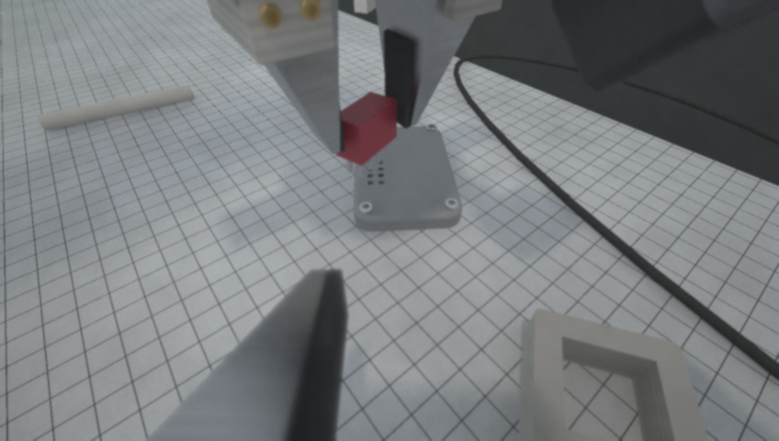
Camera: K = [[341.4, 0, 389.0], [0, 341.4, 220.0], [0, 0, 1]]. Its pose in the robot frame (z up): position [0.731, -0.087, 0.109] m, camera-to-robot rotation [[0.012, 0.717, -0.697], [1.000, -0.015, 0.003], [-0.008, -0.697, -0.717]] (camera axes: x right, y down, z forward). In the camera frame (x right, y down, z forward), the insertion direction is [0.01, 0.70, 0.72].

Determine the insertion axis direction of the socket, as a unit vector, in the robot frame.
[0.00, 0.00, -1.00]

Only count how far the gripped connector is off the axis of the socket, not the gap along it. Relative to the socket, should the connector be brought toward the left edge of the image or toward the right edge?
It should be brought toward the right edge.

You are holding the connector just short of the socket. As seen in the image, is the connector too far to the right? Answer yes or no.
No

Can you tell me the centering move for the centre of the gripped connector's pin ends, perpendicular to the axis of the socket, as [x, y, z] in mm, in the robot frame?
[-26.2, 1.2, 0.0]

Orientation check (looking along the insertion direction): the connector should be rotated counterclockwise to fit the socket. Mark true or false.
True

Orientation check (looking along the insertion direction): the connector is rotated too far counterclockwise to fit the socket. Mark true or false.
False

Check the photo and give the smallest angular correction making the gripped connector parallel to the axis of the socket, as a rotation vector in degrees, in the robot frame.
[0, 0, 0]

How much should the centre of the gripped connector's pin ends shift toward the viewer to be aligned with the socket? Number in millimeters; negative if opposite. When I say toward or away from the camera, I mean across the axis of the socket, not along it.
-26

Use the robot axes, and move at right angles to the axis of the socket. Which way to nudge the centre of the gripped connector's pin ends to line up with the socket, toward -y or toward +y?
+y

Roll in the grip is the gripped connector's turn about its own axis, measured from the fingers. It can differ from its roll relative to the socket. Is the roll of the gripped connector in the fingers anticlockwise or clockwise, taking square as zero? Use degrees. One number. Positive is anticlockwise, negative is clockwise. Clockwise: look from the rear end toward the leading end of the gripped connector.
23
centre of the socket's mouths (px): (375, 171)
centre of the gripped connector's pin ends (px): (368, 162)
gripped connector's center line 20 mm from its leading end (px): (365, 113)
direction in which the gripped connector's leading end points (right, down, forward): [0.01, 0.70, 0.72]
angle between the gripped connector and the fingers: 0 degrees
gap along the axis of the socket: 24 mm
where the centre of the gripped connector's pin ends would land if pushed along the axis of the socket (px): (371, 210)
